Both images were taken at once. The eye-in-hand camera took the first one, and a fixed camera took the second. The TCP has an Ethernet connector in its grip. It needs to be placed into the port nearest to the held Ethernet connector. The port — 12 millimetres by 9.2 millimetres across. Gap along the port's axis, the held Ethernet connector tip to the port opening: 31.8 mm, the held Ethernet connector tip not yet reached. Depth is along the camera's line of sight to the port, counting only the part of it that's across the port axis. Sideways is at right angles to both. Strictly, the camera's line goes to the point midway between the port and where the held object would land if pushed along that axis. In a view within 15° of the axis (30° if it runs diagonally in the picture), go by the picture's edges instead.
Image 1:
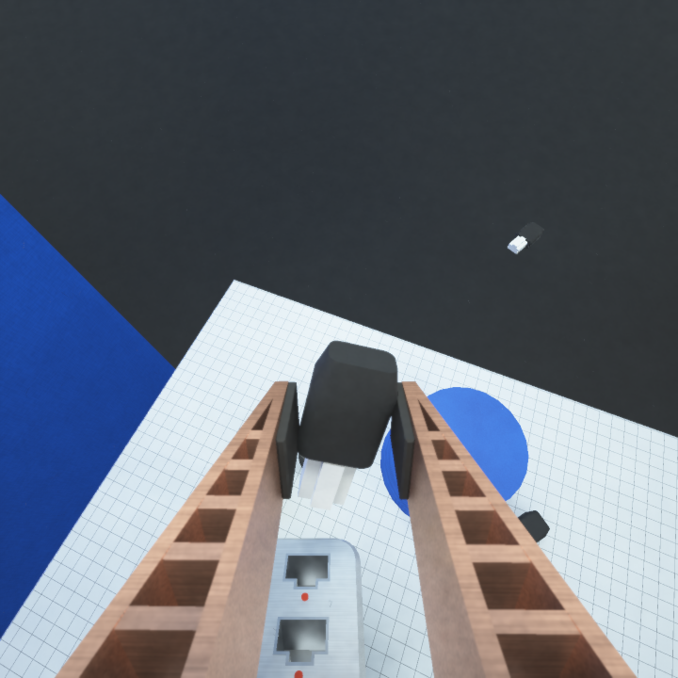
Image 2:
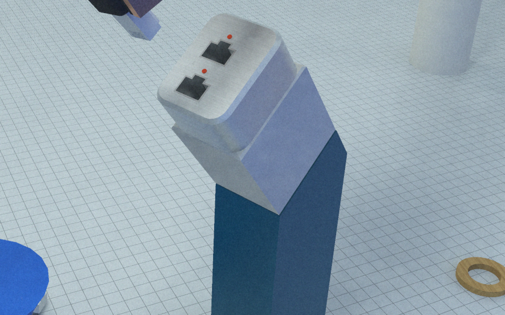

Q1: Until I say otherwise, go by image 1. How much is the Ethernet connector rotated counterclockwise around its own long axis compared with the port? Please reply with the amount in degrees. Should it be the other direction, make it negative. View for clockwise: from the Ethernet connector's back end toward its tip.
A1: -0.5
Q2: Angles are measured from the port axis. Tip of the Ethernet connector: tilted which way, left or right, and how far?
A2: 13.9° to the left
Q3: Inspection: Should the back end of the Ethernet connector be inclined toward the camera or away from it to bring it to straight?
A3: The back end should be inclined 1.8° away from the camera.
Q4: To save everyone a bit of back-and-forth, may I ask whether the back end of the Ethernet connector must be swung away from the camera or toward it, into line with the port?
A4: Away
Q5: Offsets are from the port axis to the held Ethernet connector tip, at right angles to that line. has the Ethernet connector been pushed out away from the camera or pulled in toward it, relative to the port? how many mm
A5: pulled in toward the camera, 1 mm
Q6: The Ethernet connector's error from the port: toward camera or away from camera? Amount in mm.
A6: Toward camera, 1 mm.
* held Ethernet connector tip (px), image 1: (321, 490)
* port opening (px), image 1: (307, 566)
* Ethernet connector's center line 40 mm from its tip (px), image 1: (362, 358)
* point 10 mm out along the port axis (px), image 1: (305, 544)
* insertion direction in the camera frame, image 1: [0.01, 0.89, 0.46]
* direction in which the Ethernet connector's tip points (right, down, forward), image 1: [-0.23, 0.86, 0.45]
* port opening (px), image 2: (192, 88)
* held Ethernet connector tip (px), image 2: (146, 32)
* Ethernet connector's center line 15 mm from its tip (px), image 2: (120, 2)
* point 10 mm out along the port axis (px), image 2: (181, 73)
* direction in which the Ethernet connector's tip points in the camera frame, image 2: [0.50, 0.56, 0.66]
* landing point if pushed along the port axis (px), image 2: (183, 83)
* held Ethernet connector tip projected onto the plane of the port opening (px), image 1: (324, 568)
